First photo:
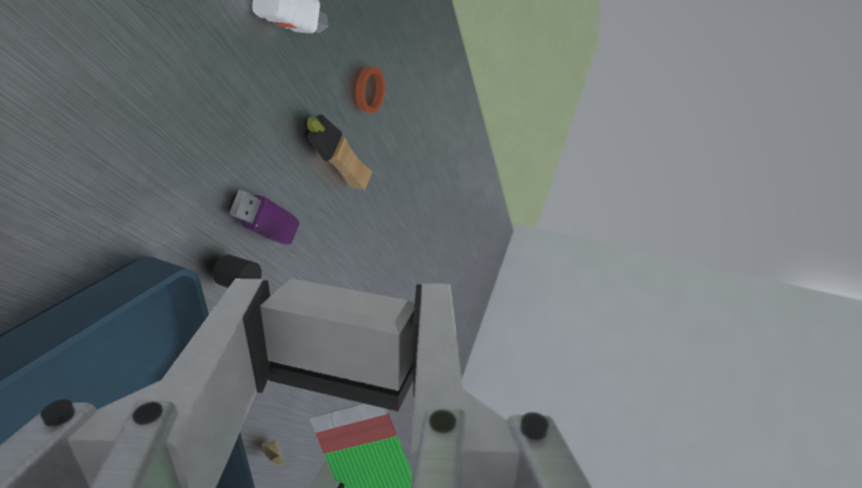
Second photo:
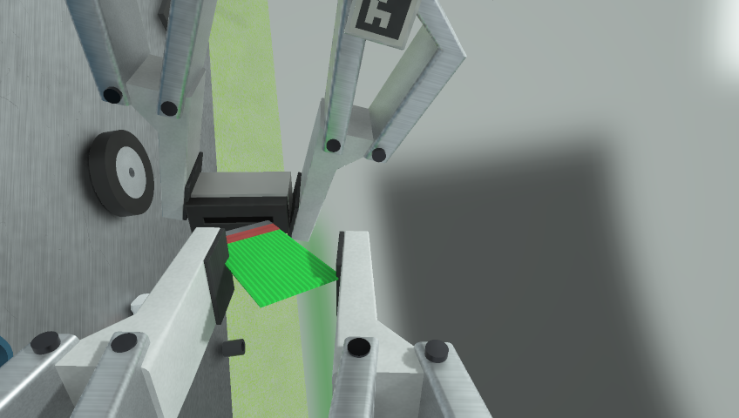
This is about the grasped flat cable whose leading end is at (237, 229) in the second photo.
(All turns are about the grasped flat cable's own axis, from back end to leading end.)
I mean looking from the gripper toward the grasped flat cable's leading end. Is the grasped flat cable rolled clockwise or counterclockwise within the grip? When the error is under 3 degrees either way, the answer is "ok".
counterclockwise

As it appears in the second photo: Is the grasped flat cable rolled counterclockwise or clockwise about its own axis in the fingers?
counterclockwise

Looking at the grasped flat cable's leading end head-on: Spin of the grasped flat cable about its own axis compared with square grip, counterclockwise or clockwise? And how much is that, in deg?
clockwise, 6 degrees

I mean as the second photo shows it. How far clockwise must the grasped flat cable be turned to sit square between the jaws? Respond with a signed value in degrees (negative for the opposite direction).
6

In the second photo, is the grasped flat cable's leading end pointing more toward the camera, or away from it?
away
